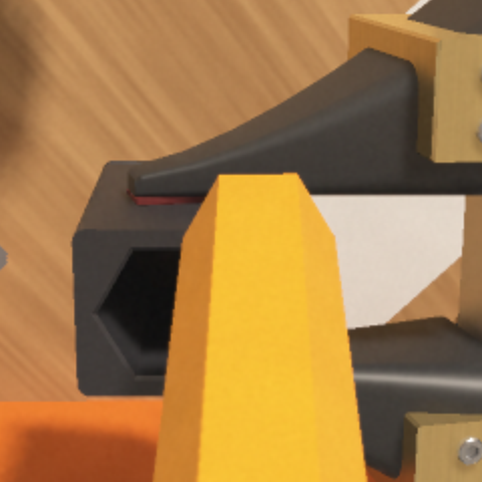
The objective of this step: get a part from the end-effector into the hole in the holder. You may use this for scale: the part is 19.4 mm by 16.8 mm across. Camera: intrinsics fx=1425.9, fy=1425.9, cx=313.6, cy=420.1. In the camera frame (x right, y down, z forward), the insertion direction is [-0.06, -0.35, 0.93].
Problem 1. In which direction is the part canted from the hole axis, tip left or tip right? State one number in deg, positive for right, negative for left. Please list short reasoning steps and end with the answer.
Tip at (259, 237)
50 mm back along its center line: (259, 428)
If it were straight, that would be at (270, 358)
The difference has a component of 11.2 px left
At about 10.41 px/mm, that's 11.2 / 10.41 = 1.1 mm
Its rear end leans asin(1.1 / 50) = 1° that way, so its tip points right
Answer: 1

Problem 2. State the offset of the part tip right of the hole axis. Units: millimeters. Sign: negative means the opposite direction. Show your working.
Tip at (259, 237), hole at (172, 315)
Gap along the axis ≈ 13.0 mm
Pushed straight in, it lands at (257, 215)
Its miss has a component of 87.1 px right
Scale that way ≈ 7.27 px/mm
Offset = 87.1 / 7.27 = 12.0 mm
Answer: 12.0

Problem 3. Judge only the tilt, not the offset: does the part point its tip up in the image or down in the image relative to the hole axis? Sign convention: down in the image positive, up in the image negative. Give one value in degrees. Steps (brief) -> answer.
Tip at (259, 237)
50 mm back along its center line: (259, 428)
If it were straight, that would be at (270, 358)
The difference has a component of 71.6 px down in the image
At about 9.81 px/mm, that's 71.6 / 9.81 = 7.3 mm
Its rear end leans asin(7.3 / 50) = 8° that way, so its tip points up in the image
Answer: -8

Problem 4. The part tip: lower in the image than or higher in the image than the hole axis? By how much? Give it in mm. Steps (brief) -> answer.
Tip at (259, 237), hole at (172, 315)
Gap along the axis ≈ 13.0 mm
Pushed straight in, it lands at (257, 215)
Its miss has a component of 98.4 px up in the image
Scale that way ≈ 7.07 px/mm
Offset = 98.4 / 7.07 = 13.9 mm
Answer: higher, 13.9 mm

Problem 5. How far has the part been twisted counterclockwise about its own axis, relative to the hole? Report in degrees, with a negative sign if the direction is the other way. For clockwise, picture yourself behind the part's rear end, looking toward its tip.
1

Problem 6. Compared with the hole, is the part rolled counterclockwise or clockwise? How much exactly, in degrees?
counterclockwise, 1 deg

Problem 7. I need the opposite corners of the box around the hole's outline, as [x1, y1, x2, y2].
[100, 250, 243, 377]

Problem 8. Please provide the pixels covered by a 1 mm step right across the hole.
7.2

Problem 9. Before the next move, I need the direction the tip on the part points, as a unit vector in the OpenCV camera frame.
[-0.03, -0.48, 0.87]
